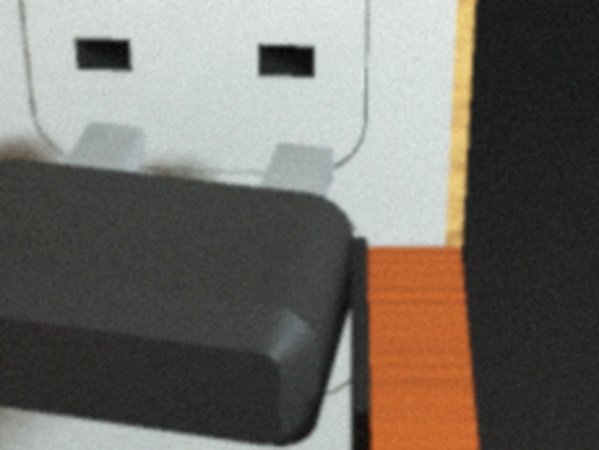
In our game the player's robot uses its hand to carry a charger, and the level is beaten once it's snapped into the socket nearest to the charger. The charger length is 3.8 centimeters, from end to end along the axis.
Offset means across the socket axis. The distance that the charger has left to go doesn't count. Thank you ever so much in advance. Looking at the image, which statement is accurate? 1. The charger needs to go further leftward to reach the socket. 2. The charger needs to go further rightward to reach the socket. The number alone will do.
1

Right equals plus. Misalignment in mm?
4.8 mm

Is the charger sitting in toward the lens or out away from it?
out

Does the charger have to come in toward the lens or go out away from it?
in

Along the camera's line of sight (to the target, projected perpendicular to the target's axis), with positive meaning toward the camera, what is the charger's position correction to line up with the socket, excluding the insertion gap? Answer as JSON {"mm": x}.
{"mm": 4.0}

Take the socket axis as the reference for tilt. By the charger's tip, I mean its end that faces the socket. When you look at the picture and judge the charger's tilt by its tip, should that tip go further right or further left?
The tip should go further left.

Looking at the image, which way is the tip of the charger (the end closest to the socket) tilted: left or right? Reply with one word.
right
